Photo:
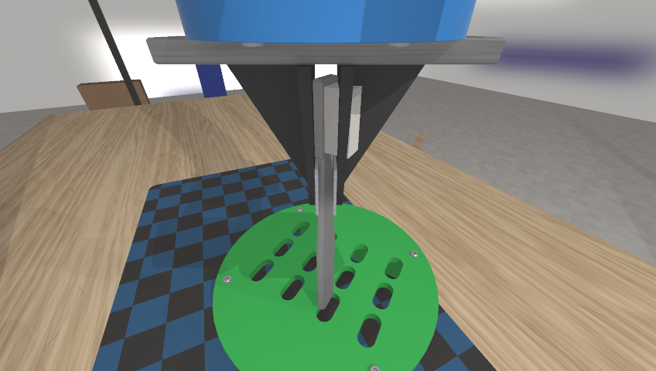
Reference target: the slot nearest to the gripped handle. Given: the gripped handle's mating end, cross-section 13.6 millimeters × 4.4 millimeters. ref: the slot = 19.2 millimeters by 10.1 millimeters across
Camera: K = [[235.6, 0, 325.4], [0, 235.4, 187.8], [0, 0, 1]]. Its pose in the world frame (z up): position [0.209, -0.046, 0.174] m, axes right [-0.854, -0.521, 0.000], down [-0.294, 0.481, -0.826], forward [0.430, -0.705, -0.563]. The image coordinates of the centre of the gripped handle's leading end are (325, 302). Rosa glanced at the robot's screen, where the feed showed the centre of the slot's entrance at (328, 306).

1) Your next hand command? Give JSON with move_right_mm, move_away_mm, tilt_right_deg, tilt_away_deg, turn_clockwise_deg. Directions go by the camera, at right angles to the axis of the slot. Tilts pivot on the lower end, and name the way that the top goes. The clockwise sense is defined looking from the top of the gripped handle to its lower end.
{"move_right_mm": 1.5, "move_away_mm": -0.9, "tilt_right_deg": 0, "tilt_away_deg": 0, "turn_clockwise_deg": 0}

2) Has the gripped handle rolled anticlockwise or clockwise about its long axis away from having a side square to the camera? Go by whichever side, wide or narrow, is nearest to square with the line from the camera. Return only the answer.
clockwise

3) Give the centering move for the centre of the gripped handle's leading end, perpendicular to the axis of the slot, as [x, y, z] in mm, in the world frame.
[-1.7, 0.0, 0.0]

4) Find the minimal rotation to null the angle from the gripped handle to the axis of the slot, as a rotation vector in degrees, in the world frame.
[0, 0, 0]

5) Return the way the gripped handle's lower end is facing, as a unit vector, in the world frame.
[0.00, 0.00, -1.00]

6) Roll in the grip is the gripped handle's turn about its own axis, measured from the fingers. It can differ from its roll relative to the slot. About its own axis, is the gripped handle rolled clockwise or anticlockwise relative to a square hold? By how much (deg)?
30° clockwise

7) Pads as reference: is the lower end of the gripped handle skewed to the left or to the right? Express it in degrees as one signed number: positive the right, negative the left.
0
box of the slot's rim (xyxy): [315, 292, 340, 321]
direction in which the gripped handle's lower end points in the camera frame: [0.00, 0.83, 0.56]
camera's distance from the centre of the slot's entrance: 15.9 cm
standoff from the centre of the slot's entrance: 2.5 mm
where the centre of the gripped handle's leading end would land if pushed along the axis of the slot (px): (325, 305)
